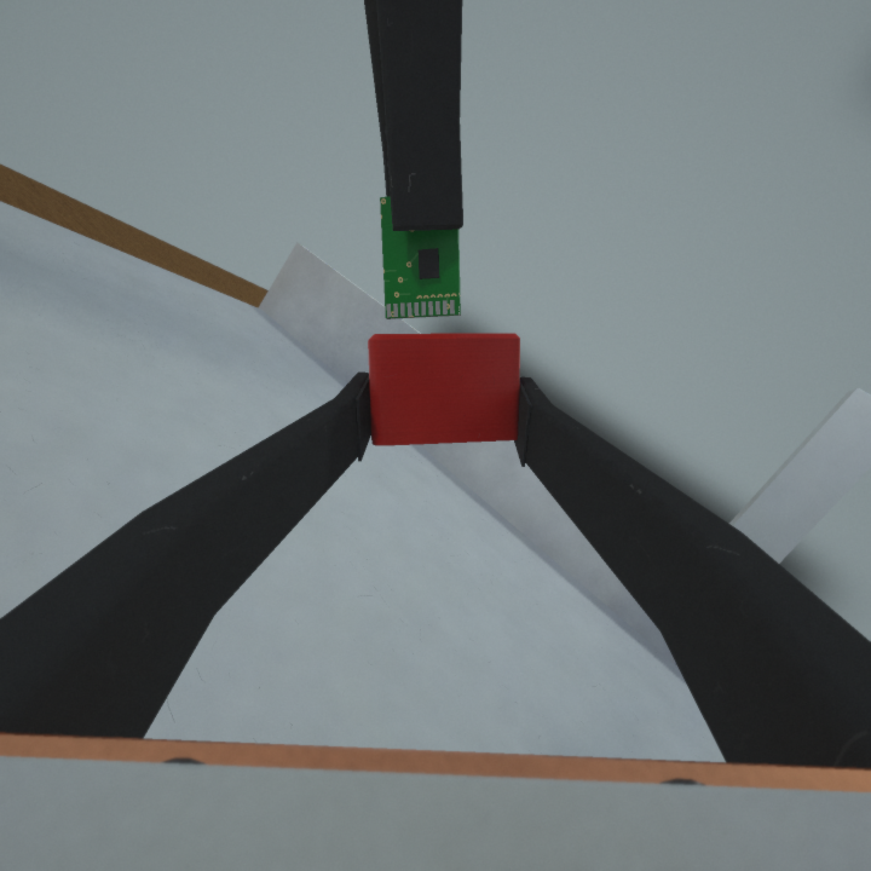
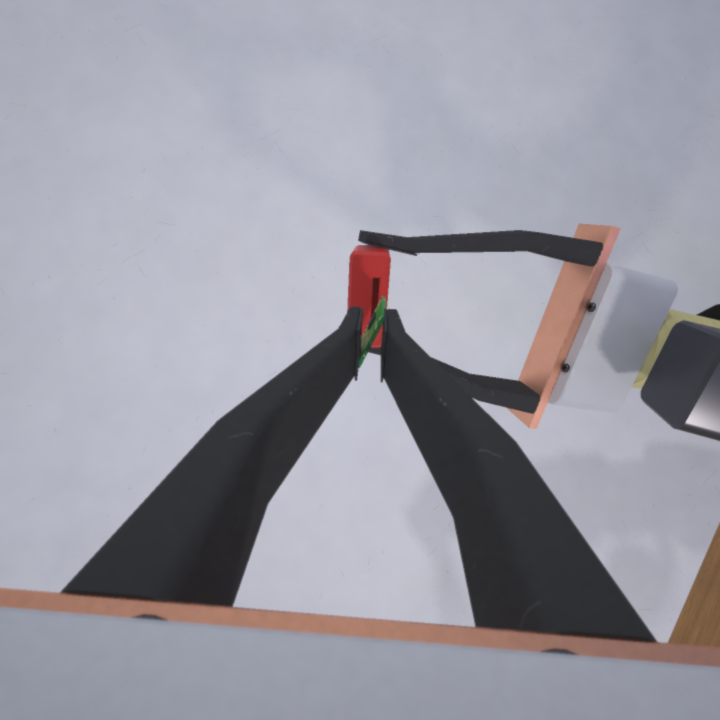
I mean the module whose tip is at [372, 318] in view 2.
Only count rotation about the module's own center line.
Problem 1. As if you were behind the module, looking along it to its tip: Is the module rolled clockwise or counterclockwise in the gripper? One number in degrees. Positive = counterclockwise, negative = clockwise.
-22.2

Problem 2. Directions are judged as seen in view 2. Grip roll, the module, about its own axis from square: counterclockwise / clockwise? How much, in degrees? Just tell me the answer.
Clockwise, 22.2°

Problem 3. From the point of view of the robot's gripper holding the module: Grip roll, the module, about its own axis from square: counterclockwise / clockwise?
Clockwise
